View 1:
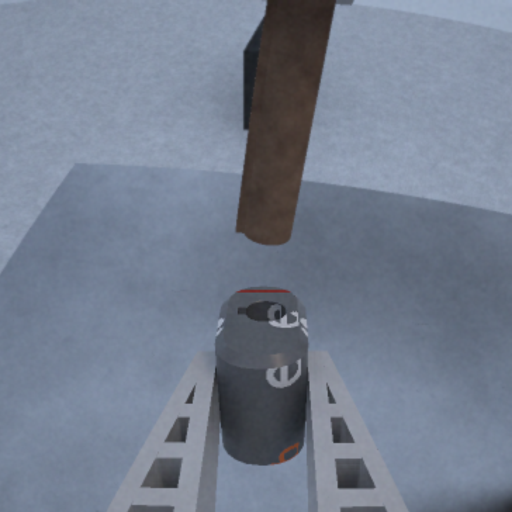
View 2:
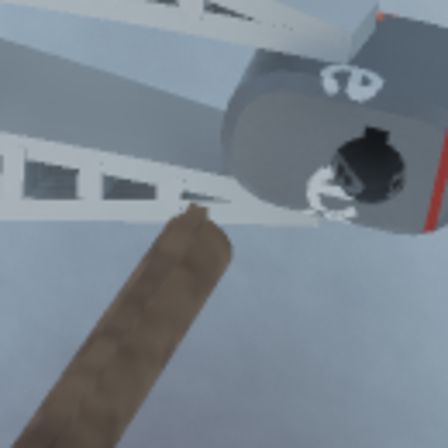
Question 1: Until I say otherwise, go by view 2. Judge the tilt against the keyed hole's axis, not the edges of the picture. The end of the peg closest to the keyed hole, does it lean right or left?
It leans right.
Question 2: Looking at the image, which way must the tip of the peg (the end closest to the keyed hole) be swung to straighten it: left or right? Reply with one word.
left
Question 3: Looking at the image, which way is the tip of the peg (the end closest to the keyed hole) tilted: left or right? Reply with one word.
right
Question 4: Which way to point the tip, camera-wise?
Away from the camera.
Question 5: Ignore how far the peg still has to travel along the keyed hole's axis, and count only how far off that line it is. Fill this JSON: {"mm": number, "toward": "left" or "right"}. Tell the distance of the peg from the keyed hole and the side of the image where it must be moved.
{"mm": 15.1, "toward": "right"}
